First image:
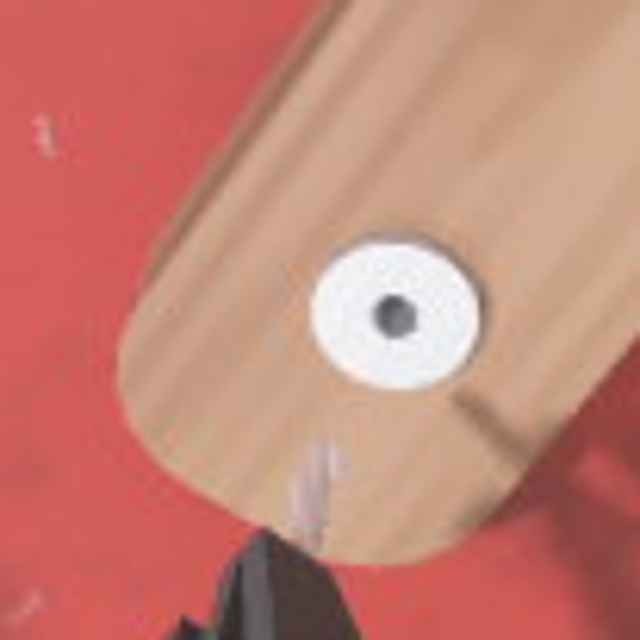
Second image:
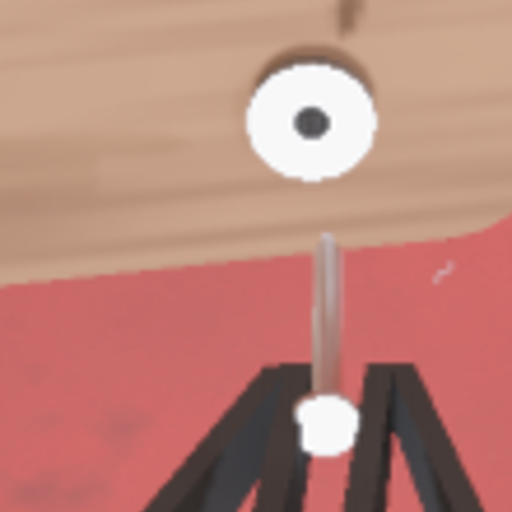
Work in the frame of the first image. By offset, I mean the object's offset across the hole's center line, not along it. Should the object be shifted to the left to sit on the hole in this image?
No
